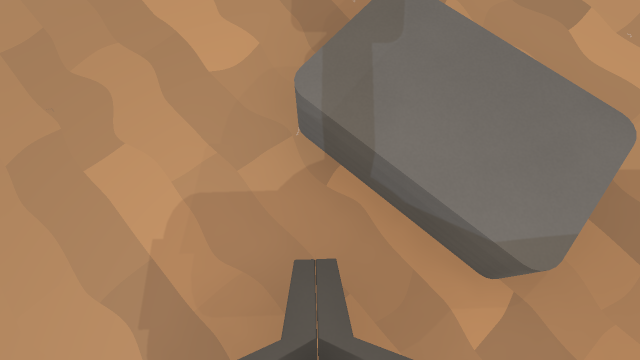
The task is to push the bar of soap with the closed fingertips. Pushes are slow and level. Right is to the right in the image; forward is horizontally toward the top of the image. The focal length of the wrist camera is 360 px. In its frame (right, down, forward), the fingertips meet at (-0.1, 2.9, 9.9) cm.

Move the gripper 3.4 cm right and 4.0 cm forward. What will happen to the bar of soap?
It slides along with almost no turn.
